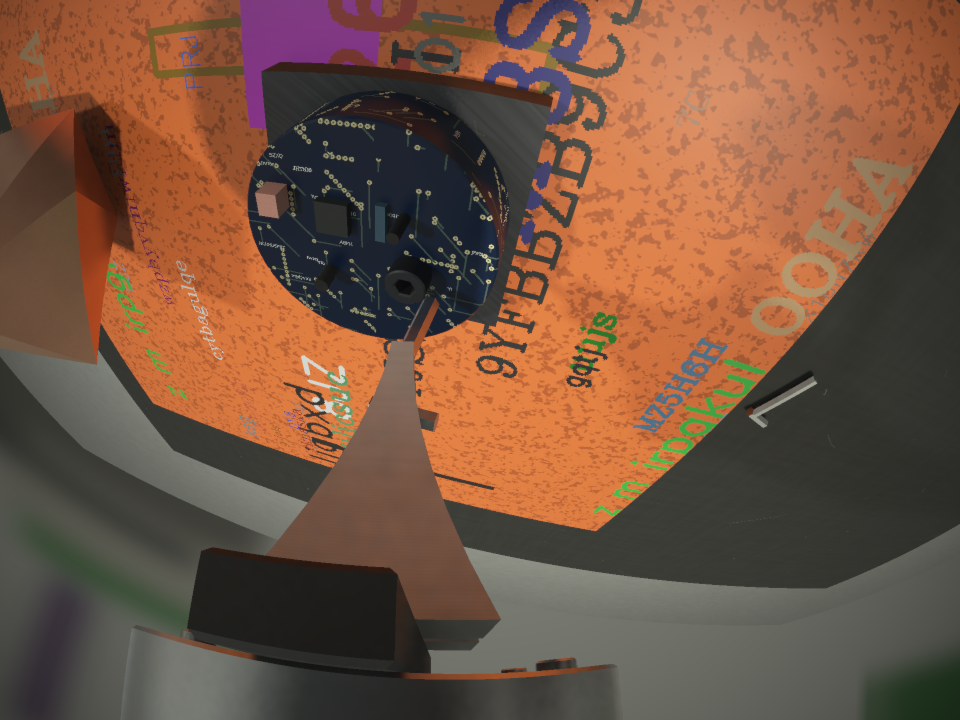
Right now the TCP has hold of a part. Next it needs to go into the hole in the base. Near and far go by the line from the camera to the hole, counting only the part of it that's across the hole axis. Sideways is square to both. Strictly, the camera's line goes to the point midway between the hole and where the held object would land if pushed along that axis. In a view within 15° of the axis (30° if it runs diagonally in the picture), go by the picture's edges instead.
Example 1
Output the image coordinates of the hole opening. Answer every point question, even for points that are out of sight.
(404, 288)

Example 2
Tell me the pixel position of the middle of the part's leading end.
(431, 302)

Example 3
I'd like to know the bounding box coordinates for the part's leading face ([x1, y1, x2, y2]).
[423, 295, 439, 308]

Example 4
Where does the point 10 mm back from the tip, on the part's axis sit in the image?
(417, 330)

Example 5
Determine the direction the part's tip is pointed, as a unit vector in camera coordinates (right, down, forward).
[0.24, -0.73, 0.65]

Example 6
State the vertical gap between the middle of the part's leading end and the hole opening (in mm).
0.2 mm

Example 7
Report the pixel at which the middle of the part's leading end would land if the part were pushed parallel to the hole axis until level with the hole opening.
(431, 301)

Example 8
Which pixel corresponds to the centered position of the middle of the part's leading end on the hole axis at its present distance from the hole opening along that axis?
(403, 289)

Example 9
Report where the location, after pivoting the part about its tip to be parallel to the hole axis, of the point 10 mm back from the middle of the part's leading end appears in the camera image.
(420, 331)

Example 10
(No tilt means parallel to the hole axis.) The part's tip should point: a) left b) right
a

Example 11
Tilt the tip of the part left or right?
Left

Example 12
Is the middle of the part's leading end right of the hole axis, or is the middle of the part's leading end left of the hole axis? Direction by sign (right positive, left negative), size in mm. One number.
7.4

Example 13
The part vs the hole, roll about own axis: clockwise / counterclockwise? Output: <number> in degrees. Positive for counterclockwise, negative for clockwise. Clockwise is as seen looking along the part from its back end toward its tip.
4

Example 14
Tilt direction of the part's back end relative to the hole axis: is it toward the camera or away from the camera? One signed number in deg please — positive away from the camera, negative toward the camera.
0
